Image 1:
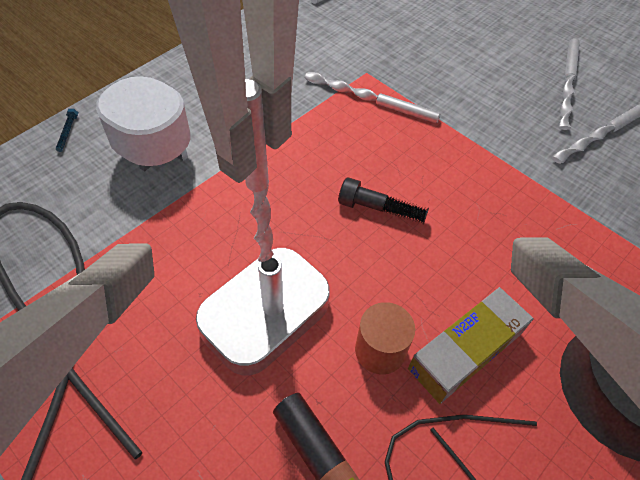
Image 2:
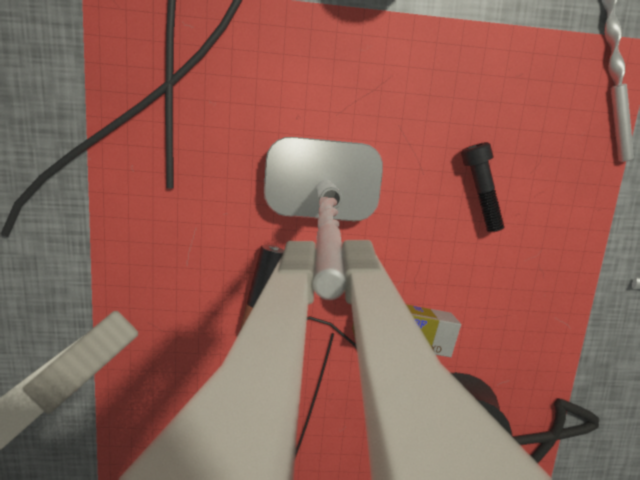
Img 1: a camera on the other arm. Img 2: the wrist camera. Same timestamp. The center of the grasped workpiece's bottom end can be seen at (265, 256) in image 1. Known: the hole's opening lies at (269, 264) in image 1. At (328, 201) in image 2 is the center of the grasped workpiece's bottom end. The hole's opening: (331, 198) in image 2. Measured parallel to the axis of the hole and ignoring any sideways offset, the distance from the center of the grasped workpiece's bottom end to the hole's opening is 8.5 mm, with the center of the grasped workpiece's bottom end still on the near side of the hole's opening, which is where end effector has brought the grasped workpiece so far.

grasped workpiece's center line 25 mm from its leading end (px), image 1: (262, 224)
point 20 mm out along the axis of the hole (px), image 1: (267, 237)
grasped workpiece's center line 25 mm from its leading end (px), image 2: (328, 215)
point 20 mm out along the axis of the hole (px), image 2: (335, 205)
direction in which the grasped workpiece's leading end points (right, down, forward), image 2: [0.01, -0.28, 0.96]
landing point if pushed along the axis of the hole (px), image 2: (326, 199)
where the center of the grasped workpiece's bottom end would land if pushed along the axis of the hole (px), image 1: (266, 268)
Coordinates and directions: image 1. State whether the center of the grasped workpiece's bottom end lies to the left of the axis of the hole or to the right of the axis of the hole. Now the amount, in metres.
left, 0.0014 m
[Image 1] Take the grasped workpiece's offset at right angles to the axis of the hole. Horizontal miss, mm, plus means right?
-1.4 mm
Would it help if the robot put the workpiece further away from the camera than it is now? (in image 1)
Yes
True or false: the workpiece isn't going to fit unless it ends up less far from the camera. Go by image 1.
False
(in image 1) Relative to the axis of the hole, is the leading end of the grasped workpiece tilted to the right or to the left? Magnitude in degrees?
right, 1°
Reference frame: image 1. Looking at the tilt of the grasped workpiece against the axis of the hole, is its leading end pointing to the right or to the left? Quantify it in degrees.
right, 1°
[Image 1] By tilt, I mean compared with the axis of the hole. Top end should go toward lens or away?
away
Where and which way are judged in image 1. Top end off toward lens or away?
toward
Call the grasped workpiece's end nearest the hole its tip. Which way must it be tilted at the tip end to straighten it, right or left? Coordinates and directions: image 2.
left
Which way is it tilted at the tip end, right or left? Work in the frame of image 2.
right
